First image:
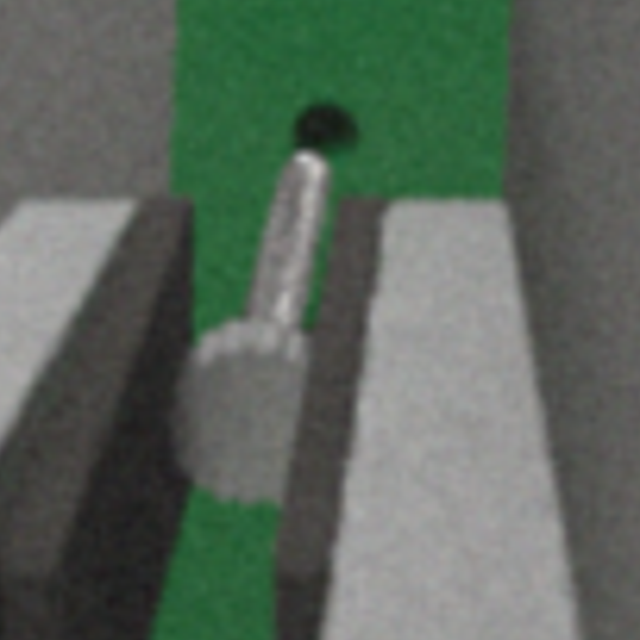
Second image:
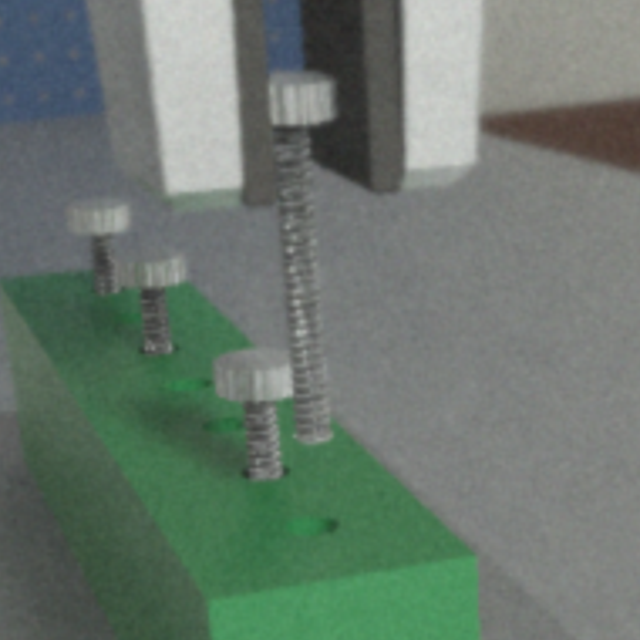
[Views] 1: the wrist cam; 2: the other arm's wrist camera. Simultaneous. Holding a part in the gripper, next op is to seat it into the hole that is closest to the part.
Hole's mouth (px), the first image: [325, 135]
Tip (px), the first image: [305, 178]
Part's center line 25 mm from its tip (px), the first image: [253, 400]
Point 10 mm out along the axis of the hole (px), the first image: [310, 202]
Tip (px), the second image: [313, 438]
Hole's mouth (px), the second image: [312, 526]
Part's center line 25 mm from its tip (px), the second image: [288, 108]
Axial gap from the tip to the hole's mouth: 7.4 mm
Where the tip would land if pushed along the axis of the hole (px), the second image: [320, 526]
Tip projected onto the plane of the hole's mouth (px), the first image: [316, 130]
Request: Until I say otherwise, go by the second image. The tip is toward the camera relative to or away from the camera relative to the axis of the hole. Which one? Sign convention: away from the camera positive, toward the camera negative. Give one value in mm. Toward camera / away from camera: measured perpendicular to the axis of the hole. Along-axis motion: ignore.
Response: -0.2
